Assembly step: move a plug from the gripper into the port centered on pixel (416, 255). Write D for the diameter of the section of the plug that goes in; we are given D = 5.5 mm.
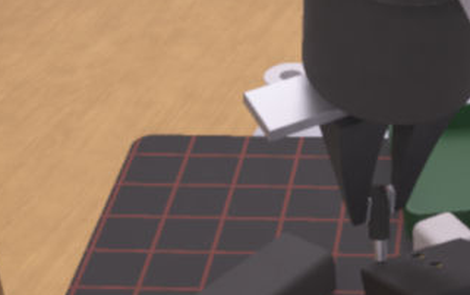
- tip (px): (380, 261)
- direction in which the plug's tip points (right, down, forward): [0.03, 0.97, 0.22]
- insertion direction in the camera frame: [0.17, 0.94, 0.29]
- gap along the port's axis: 1.4 mm
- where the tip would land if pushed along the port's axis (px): (381, 264)
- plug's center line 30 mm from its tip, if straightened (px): (368, 197)
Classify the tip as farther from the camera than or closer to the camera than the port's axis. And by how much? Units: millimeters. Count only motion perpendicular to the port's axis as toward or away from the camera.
Hard to tell from this view: probably between 6.0 mm closer and 4.0 mm farther. I'd look again from closer, or from another side.
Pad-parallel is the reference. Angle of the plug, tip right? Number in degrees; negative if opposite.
-13
